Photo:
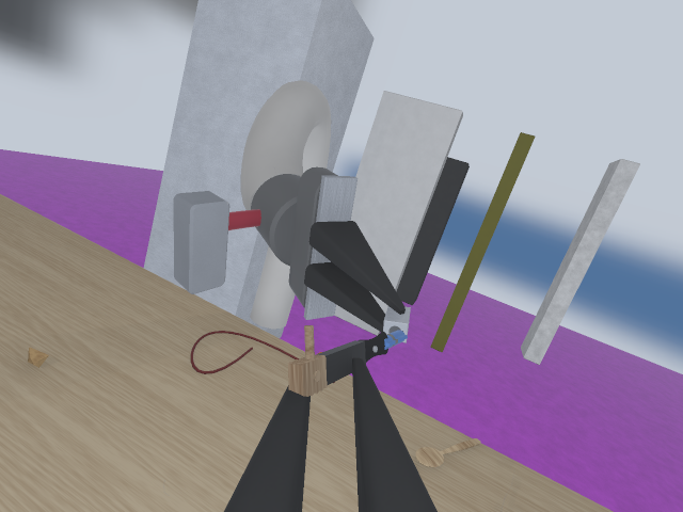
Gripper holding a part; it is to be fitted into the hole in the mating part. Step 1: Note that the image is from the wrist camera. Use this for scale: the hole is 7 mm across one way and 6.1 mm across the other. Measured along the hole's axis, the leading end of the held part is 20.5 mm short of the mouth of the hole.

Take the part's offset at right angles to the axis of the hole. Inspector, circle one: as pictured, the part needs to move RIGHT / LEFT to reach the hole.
Left
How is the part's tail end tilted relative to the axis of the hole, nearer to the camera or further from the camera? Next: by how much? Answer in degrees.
10° nearer
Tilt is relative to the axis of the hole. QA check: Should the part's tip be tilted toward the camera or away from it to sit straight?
The tip should be tilted 10° toward the camera.
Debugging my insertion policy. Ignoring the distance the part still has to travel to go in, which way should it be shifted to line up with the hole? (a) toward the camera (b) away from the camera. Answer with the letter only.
b
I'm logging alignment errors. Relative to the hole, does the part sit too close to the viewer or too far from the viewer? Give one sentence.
It sits too close to the viewer.
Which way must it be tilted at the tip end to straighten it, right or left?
left
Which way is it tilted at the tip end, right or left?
right
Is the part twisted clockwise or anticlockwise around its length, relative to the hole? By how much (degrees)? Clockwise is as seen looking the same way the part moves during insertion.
12° anticlockwise
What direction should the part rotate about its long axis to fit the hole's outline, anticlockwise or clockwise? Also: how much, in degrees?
12° clockwise
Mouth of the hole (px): (395, 331)
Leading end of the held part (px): (399, 336)
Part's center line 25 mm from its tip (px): (374, 347)
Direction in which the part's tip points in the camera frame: [0.53, 0.02, 0.85]
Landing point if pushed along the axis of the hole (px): (403, 317)
